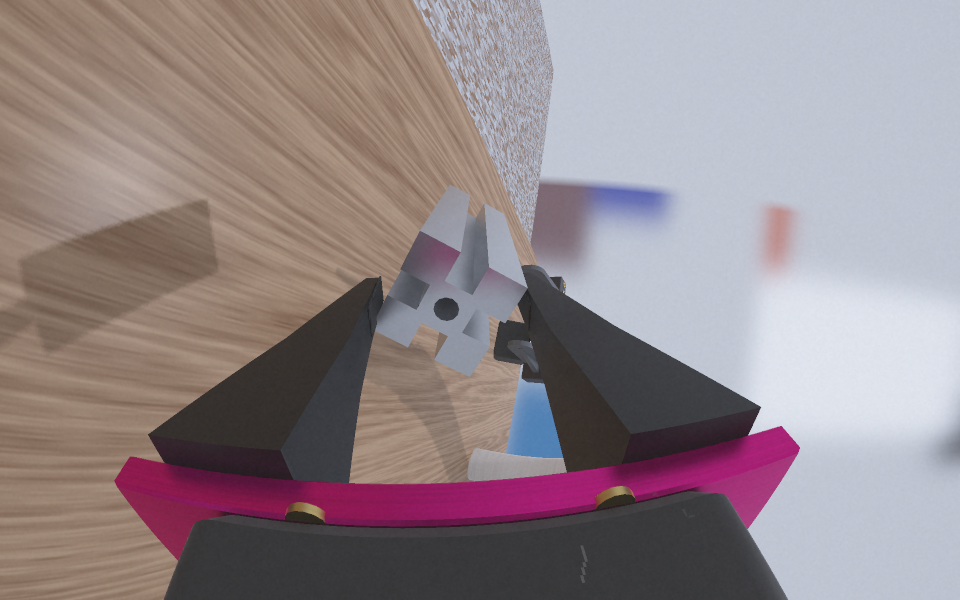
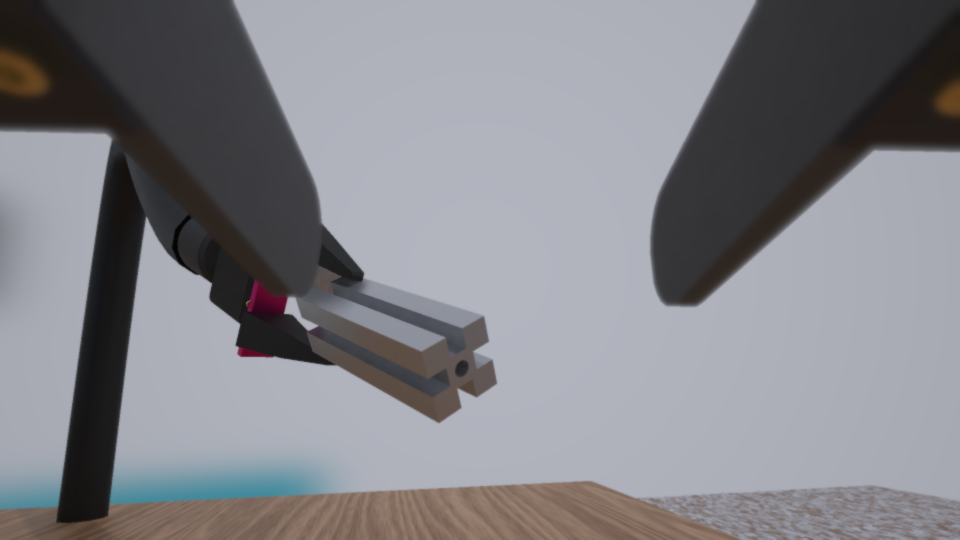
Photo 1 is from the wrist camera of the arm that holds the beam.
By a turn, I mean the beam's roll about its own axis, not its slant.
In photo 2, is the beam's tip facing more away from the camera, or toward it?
toward
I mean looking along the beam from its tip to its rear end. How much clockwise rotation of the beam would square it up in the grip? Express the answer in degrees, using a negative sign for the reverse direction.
29.5
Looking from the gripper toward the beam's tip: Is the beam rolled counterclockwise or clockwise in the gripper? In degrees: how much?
29.5 degrees clockwise
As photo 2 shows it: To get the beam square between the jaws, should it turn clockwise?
yes
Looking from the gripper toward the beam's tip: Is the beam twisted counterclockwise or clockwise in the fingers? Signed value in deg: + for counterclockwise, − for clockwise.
-29.5
